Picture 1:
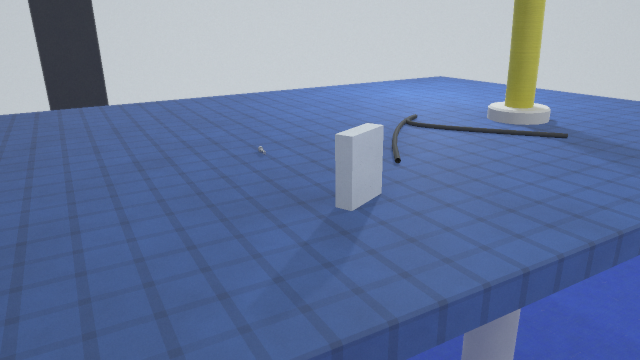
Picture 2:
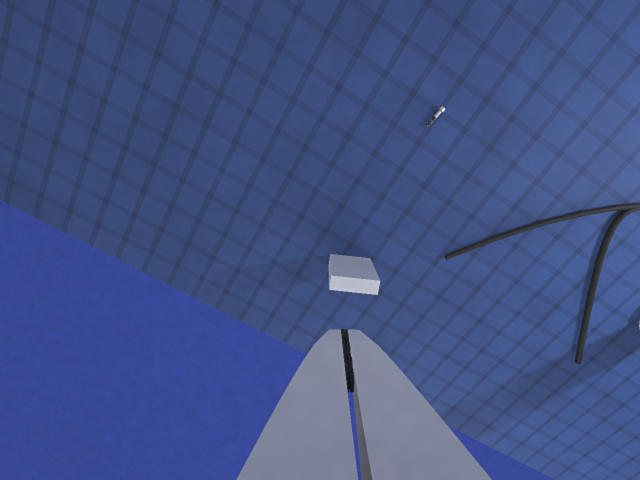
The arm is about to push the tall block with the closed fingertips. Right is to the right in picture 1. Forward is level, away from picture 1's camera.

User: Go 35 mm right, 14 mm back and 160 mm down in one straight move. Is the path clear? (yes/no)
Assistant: no
